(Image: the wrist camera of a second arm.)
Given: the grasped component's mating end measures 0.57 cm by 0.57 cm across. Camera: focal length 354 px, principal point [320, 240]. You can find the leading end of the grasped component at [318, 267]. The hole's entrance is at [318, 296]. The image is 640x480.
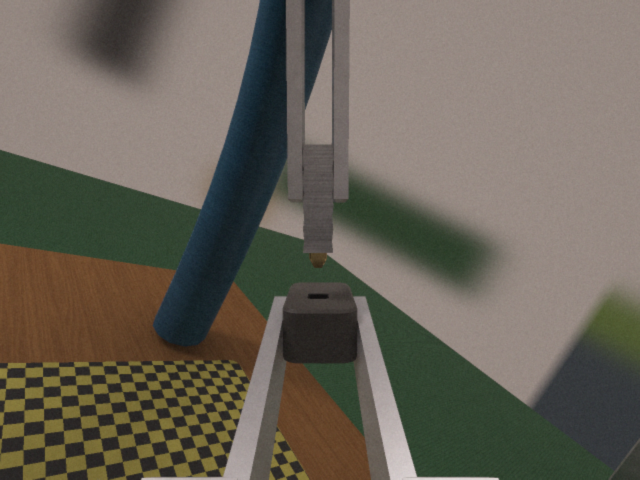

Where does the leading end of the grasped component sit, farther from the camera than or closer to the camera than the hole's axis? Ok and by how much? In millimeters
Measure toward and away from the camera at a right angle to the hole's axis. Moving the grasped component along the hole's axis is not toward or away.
0 mm
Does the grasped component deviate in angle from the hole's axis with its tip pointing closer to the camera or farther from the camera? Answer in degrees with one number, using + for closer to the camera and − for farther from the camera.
0
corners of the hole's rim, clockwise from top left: [309, 293], [327, 293], [327, 298], [308, 298]
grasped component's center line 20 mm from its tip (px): [318, 206]
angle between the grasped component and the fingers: 0 degrees
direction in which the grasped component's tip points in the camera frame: [0.00, 0.99, 0.10]
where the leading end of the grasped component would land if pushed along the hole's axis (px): [318, 296]
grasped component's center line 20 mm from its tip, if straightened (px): [318, 206]
